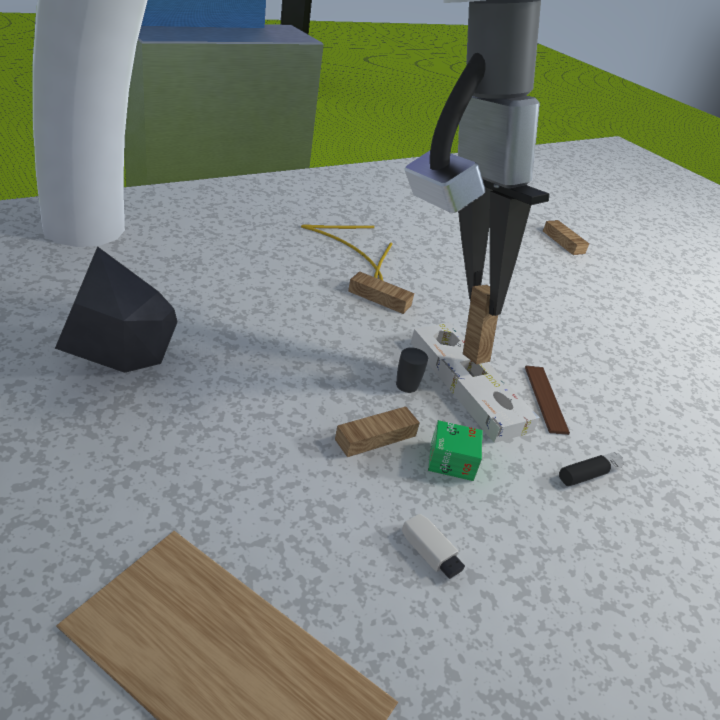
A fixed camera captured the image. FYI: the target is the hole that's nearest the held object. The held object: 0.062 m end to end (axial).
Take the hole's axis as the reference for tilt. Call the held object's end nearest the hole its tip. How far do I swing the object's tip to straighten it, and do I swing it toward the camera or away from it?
8°, away from the camera

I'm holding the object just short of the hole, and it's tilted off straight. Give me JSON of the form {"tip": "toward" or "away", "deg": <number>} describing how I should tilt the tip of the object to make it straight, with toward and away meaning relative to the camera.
{"tip": "away", "deg": 8}

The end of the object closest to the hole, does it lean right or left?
It leans right.

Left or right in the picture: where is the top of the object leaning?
Left

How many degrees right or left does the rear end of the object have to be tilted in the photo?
8° right.
